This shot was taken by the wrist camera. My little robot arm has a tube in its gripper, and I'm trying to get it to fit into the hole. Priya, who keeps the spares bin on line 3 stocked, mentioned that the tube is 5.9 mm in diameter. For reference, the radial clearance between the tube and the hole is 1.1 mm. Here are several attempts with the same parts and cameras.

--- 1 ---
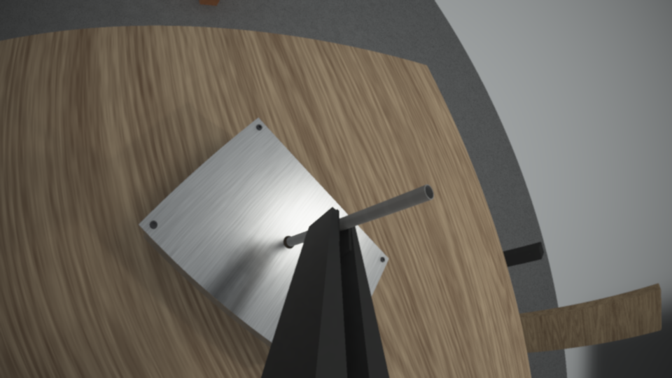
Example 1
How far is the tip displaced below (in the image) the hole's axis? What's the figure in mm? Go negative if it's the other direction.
0.0
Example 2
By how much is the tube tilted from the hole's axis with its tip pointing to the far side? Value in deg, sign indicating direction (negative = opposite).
0.0
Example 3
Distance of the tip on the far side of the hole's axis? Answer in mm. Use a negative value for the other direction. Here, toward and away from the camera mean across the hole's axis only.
0.0
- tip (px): (290, 241)
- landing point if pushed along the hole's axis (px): (289, 242)
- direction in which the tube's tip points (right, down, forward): [-0.62, 0.31, 0.72]

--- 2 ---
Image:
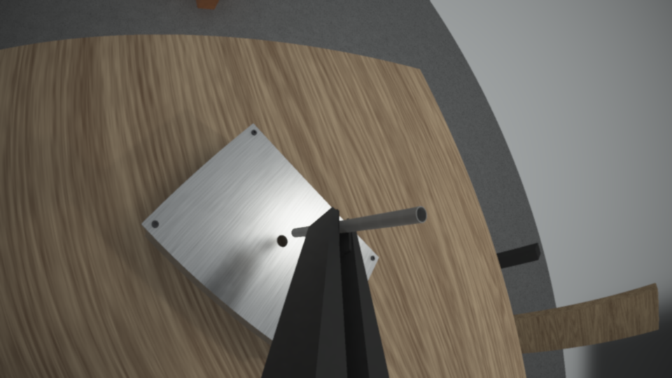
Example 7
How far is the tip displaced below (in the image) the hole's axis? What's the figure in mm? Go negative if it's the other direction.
-1.8
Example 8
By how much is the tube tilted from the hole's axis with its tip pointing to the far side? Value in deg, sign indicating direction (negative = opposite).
8.5
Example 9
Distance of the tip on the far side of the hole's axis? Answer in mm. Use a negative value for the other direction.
2.6
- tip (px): (295, 232)
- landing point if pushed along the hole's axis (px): (284, 237)
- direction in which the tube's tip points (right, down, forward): [-0.55, 0.18, 0.82]

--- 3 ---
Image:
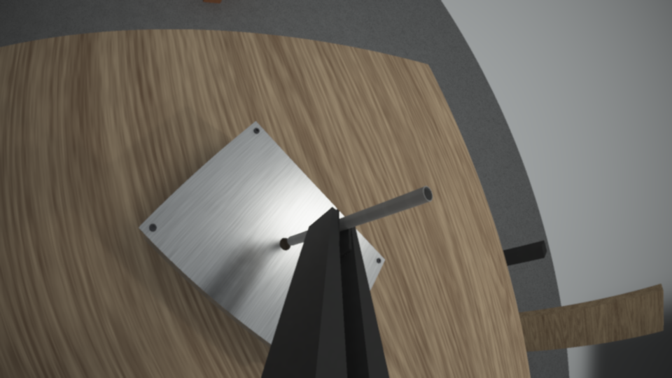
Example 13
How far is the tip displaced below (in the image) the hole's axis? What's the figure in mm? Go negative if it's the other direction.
-0.6
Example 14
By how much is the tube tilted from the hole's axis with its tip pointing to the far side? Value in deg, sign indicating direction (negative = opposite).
0.2
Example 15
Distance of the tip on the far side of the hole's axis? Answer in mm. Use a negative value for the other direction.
0.8
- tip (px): (291, 240)
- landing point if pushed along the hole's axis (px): (286, 242)
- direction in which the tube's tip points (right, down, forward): [-0.61, 0.30, 0.74]

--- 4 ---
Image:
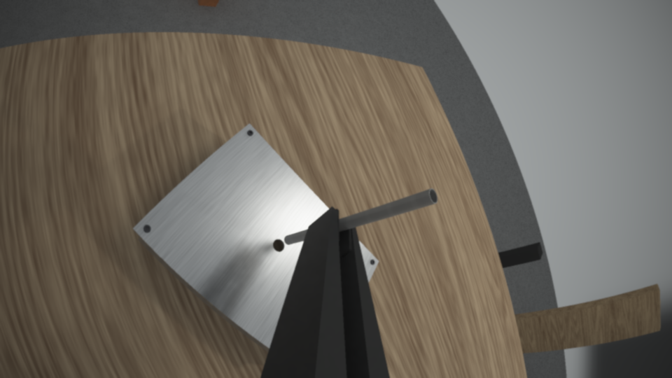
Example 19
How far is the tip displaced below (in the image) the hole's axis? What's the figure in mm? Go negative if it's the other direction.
-1.2
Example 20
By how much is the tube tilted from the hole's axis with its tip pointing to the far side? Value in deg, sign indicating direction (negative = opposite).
-2.0
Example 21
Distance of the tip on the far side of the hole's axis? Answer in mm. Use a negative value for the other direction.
1.5
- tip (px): (288, 240)
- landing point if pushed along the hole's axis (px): (280, 242)
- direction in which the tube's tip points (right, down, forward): [-0.65, 0.28, 0.70]

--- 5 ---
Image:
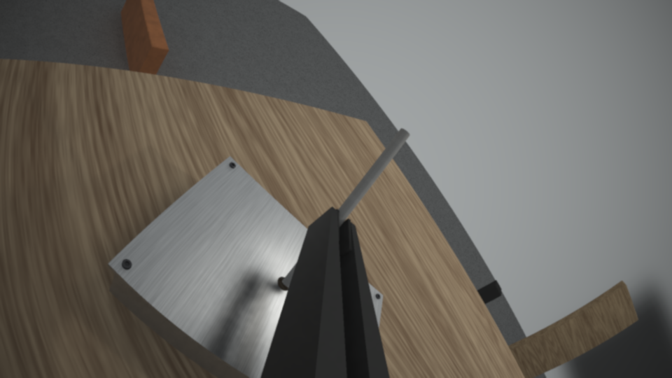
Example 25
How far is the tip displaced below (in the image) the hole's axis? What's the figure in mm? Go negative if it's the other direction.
1.0
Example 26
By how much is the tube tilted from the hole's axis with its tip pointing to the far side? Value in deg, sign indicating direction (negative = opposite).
-26.5
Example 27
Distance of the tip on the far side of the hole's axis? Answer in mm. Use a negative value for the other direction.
-1.8
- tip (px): (286, 284)
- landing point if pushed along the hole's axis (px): (282, 286)
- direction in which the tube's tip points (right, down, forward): [-0.61, 0.79, -0.03]

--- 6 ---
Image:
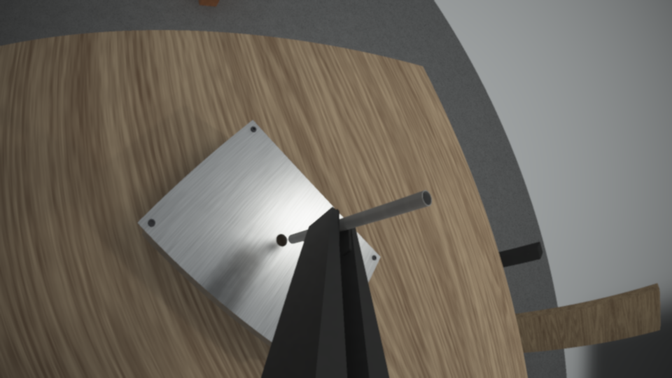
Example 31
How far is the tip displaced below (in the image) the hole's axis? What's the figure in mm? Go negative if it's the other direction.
1.6
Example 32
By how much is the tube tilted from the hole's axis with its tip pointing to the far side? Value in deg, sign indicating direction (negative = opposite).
2.6
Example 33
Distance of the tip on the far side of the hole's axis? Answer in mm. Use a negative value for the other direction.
1.4
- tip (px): (292, 239)
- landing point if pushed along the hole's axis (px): (284, 241)
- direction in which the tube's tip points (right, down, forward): [-0.60, 0.27, 0.75]

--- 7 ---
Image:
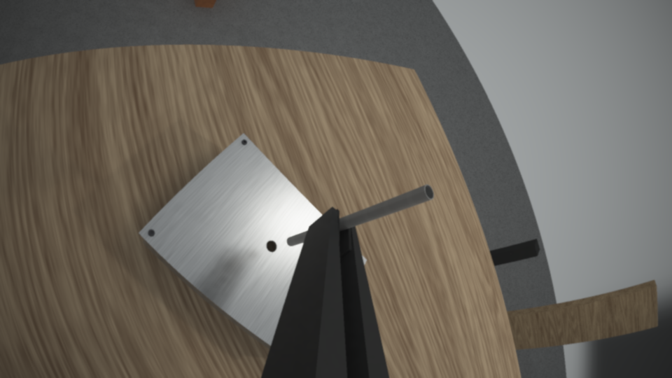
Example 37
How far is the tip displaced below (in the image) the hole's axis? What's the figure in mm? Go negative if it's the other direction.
1.2
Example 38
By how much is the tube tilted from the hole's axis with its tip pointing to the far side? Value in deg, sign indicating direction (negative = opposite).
0.0
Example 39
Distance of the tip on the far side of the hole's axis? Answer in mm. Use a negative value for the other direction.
-1.4
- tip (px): (290, 241)
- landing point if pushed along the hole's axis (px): (270, 248)
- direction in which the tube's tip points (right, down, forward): [-0.62, 0.31, 0.72]

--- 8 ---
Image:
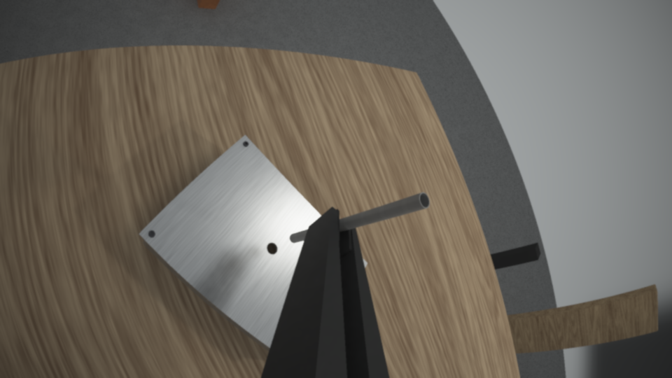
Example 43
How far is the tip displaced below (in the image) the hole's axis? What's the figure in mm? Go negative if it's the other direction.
-1.7
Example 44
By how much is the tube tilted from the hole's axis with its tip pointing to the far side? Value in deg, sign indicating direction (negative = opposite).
4.3
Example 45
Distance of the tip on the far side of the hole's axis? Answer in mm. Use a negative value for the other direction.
1.9
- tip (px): (293, 238)
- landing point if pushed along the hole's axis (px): (273, 245)
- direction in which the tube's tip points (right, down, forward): [-0.58, 0.26, 0.77]
